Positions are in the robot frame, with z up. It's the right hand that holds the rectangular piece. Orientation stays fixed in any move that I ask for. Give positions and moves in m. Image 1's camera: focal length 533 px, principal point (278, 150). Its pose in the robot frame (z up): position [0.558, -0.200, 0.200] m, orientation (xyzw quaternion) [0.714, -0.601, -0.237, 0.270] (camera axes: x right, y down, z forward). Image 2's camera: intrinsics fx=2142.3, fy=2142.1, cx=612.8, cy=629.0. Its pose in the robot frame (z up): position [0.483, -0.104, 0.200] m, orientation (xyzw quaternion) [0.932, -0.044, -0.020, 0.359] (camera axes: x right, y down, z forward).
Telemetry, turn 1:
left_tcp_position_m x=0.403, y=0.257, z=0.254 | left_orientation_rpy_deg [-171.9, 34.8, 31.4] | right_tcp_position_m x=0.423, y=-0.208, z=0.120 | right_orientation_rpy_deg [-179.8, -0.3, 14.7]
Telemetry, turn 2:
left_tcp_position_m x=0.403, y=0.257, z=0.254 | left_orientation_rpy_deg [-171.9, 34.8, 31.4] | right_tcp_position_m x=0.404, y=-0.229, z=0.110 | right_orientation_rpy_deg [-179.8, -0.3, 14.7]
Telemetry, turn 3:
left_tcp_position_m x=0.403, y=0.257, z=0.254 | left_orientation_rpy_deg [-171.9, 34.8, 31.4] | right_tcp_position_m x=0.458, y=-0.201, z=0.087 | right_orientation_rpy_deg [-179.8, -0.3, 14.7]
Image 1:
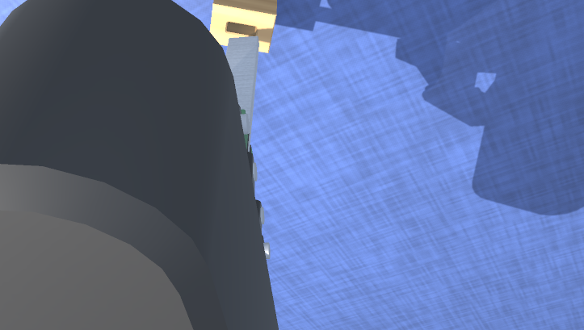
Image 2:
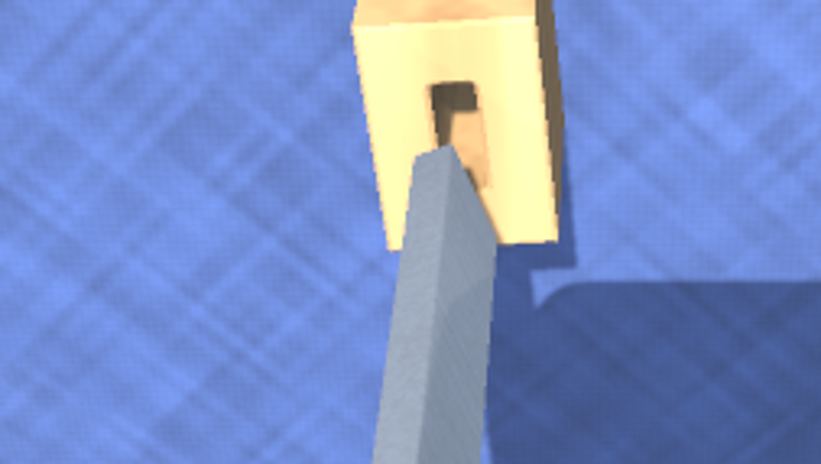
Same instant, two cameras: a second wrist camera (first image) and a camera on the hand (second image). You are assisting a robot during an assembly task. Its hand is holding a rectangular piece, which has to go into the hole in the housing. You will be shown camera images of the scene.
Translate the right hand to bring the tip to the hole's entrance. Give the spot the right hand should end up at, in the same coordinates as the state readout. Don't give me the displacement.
x=0.458, y=-0.200, z=0.079
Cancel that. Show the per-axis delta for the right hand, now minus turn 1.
x=0.035, y=0.007, z=-0.033
